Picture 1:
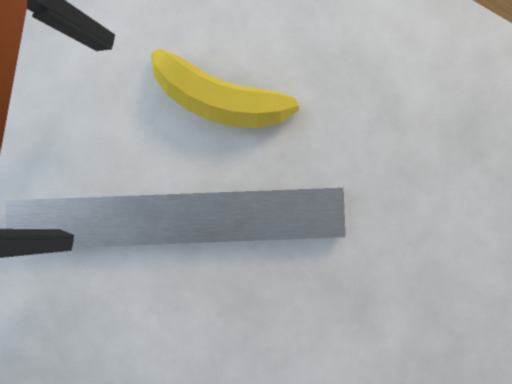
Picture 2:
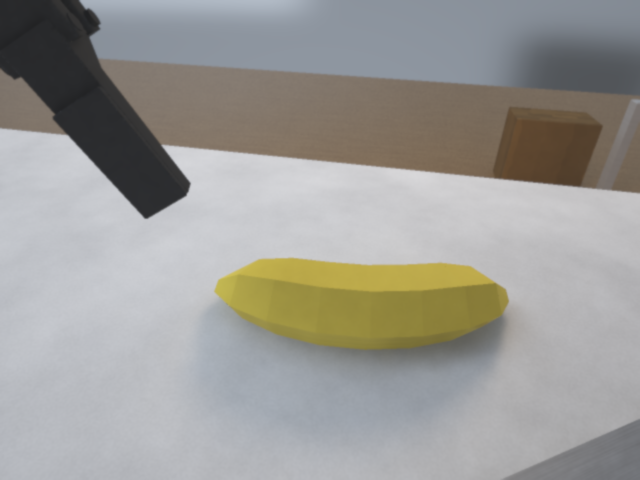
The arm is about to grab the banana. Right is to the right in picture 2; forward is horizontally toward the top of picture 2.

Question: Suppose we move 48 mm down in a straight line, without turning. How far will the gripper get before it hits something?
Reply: About 36 mm
